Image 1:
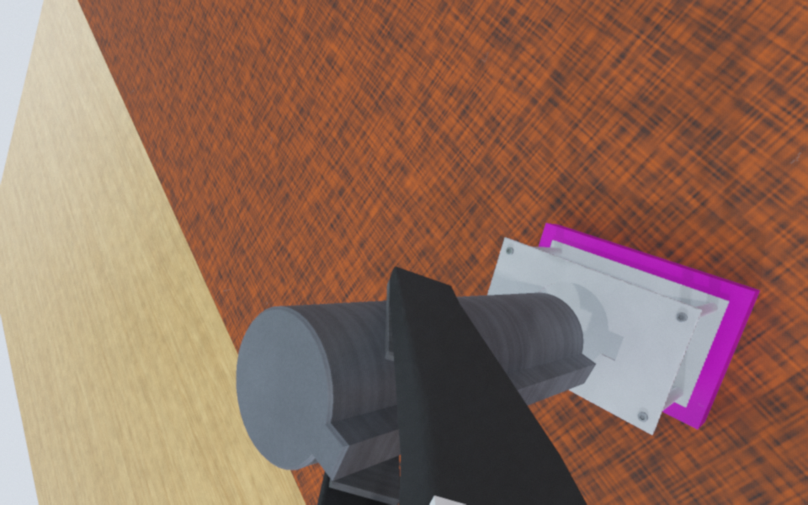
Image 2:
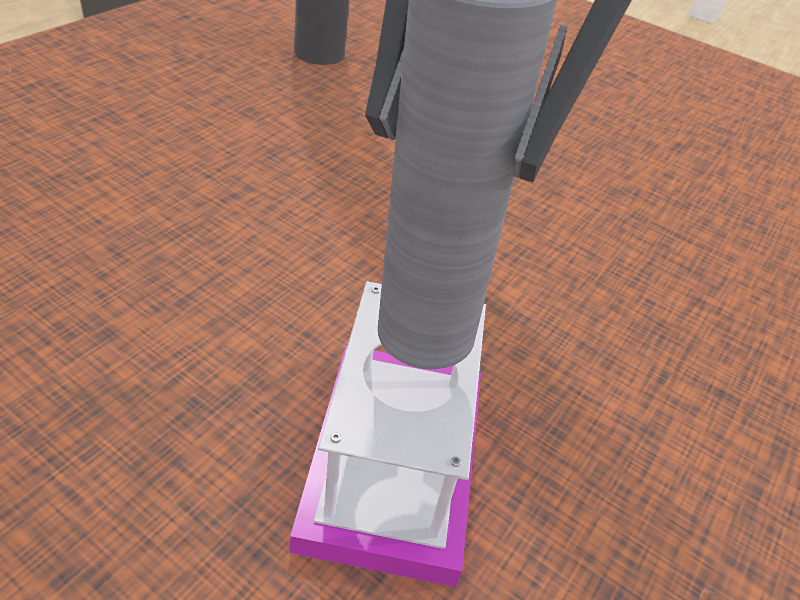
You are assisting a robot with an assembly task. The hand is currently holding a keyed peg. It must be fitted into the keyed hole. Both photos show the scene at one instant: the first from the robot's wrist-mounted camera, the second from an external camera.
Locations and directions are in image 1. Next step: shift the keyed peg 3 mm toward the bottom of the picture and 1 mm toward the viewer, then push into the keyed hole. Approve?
Not yet. That move goes the wrong way. Roll the keyed peg 10° anticlockwise, as seen from its tail end. Move the keyed peg 3 mm toward the top of the picture and 1 mm toward the viewer. Then push it straight in.
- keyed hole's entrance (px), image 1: (565, 324)
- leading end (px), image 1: (541, 336)
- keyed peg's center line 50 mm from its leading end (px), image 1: (476, 349)
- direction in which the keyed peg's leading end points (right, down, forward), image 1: [0.66, 0.03, 0.75]
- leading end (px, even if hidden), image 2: (426, 332)
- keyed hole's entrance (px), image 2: (411, 372)
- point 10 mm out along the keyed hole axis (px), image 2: (414, 356)
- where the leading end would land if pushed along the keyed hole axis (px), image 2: (418, 372)
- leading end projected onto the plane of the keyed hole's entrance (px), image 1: (565, 331)
